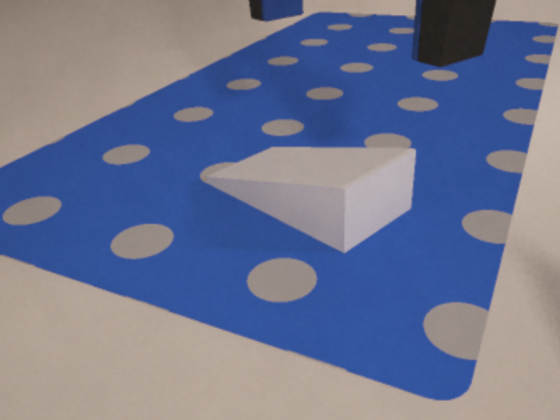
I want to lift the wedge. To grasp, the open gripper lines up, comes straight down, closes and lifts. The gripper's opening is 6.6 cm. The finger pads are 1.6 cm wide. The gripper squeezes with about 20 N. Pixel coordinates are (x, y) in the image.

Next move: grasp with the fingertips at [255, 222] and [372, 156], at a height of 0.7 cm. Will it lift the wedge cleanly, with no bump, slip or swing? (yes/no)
yes
